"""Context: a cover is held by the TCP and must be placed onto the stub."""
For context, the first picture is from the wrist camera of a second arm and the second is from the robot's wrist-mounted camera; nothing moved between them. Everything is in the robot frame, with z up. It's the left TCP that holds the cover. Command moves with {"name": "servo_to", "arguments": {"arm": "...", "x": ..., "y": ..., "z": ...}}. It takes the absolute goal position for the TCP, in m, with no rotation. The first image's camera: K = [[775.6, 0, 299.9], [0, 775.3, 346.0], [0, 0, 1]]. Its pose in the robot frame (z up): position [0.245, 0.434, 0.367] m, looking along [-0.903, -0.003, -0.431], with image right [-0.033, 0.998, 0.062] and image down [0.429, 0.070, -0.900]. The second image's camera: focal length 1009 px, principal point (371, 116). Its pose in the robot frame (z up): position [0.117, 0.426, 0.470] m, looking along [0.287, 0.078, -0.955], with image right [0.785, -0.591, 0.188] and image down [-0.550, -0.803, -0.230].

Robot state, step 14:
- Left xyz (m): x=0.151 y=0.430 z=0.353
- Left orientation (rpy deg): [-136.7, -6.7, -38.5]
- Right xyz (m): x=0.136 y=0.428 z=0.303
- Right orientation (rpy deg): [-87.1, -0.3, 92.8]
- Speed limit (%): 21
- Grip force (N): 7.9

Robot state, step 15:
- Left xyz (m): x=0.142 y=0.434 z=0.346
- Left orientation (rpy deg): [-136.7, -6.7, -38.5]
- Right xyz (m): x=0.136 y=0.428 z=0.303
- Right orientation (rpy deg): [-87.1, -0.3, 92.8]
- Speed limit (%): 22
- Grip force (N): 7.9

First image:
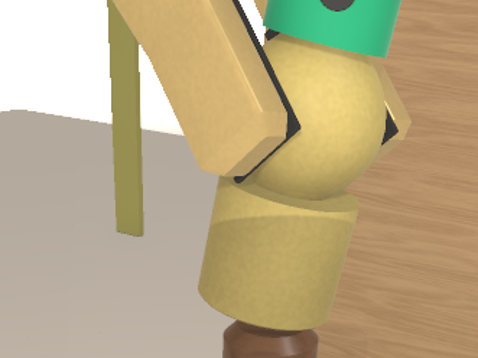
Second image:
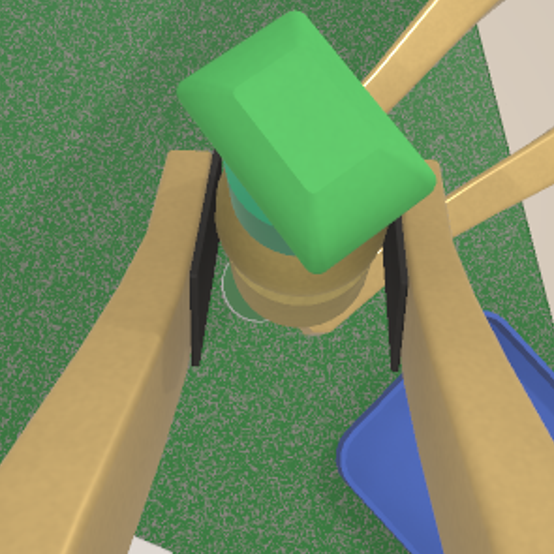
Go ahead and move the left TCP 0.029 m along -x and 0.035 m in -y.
{"name": "servo_to", "arguments": {"arm": "left", "x": 0.113, "y": 0.399, "z": 0.346}}
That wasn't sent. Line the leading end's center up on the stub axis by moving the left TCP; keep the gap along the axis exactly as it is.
{"name": "servo_to", "arguments": {"arm": "left", "x": 0.144, "y": 0.435, "z": 0.346}}
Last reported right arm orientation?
[-87.1, -0.3, 92.8]
